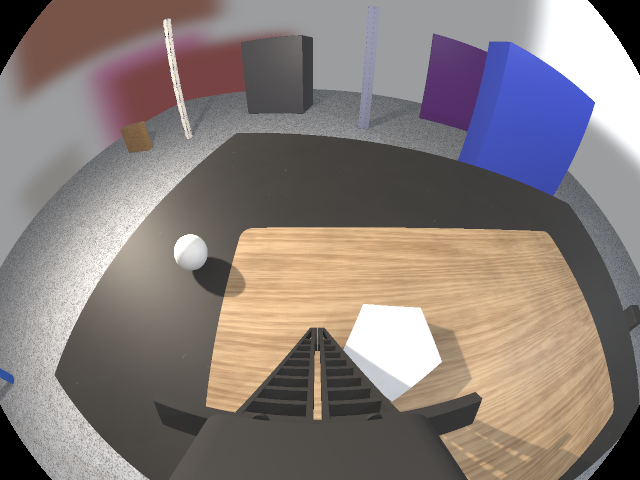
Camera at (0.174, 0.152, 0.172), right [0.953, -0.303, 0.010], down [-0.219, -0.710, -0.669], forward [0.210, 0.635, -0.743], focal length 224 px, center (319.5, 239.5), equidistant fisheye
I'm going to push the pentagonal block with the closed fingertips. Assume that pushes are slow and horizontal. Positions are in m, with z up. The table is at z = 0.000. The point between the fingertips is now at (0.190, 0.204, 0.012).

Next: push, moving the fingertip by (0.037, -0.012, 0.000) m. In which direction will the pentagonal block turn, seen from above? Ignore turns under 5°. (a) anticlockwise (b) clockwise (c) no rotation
b
